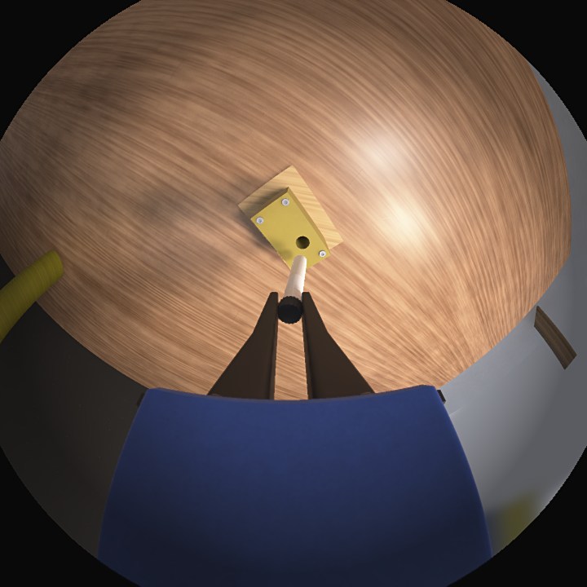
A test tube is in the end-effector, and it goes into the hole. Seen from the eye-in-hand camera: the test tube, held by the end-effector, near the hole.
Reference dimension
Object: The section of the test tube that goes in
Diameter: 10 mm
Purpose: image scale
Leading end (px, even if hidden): (300, 260)
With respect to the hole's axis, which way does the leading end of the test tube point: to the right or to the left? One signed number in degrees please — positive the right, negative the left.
6.2
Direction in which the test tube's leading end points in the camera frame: [0.11, -0.54, 0.83]
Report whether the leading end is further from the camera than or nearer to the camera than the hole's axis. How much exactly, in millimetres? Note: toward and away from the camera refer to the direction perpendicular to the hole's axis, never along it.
7.2 mm further
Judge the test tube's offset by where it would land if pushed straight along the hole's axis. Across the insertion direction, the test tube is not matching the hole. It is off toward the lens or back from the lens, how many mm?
Back from the lens, 7.2 mm.
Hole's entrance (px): (302, 242)
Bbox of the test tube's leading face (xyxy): [294, 255, 306, 265]
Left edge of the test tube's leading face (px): (294, 260)
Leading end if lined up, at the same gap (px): (303, 251)
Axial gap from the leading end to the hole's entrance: 18.1 mm
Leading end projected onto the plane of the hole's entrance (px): (299, 251)
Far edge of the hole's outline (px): (303, 249)
